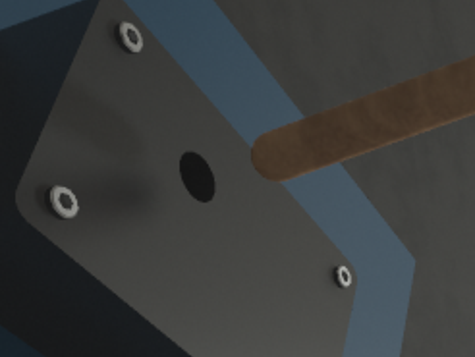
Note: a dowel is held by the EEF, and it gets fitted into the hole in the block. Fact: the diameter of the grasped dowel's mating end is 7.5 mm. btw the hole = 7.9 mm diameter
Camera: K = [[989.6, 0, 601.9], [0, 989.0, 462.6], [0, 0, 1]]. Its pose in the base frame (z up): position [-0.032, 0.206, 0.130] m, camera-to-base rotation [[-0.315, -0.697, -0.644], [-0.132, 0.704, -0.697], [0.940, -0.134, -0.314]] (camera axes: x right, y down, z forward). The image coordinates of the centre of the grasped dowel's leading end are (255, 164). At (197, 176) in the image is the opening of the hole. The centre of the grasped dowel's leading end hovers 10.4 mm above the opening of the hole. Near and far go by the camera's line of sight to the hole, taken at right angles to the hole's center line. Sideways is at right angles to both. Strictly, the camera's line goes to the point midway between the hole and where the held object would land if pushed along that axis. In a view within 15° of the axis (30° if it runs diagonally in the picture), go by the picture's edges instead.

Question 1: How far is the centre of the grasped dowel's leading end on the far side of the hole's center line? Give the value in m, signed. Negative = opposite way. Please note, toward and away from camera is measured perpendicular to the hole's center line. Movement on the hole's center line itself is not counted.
0.000

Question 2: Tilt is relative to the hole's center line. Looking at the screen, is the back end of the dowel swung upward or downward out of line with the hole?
upward

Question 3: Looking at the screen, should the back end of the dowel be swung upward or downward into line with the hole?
downward

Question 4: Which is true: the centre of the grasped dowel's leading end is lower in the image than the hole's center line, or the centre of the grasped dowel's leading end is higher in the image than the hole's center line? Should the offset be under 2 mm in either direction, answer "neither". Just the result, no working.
neither

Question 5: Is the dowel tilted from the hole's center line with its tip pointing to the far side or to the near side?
Near side

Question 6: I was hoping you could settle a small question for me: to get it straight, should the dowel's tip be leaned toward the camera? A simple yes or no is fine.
No

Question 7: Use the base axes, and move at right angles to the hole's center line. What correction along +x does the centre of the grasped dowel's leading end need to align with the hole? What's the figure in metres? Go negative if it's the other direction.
0.001

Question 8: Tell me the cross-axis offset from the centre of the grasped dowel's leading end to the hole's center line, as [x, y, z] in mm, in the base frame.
[0.6, 0.3, 0.0]

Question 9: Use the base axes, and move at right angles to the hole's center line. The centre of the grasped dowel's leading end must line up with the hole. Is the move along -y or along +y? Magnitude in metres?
0.000 m

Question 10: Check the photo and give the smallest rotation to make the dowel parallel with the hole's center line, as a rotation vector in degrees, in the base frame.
[-8, -1, 0]

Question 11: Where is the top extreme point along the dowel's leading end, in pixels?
(250, 153)

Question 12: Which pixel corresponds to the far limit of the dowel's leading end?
(260, 162)

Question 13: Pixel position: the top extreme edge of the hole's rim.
(187, 151)

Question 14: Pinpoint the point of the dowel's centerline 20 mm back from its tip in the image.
(371, 122)

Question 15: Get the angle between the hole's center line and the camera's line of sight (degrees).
54

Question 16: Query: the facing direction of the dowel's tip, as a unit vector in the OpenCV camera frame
[-0.94, 0.25, 0.22]

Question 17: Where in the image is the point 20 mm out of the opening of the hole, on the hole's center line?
(306, 146)

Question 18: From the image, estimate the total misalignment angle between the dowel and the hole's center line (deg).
8
